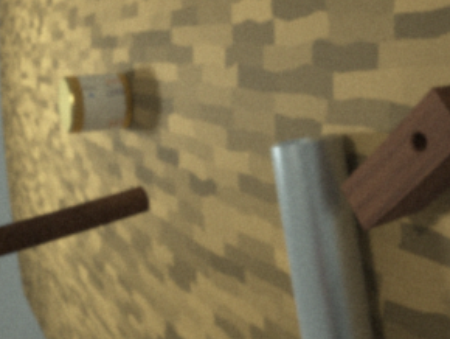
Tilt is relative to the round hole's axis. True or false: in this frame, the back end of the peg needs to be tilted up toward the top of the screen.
True
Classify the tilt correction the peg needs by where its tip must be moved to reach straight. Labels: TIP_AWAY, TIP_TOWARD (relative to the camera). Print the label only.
TIP_TOWARD
